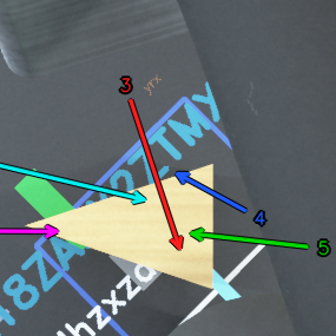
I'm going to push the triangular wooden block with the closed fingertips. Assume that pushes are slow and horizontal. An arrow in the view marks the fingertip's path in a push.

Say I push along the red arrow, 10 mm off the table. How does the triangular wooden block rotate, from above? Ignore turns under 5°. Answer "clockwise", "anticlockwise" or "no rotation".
clockwise

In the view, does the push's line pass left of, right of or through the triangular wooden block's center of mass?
Right of it

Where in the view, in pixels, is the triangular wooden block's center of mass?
(146, 225)

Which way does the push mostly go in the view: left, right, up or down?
down

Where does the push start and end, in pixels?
From (130, 100) to (179, 247)
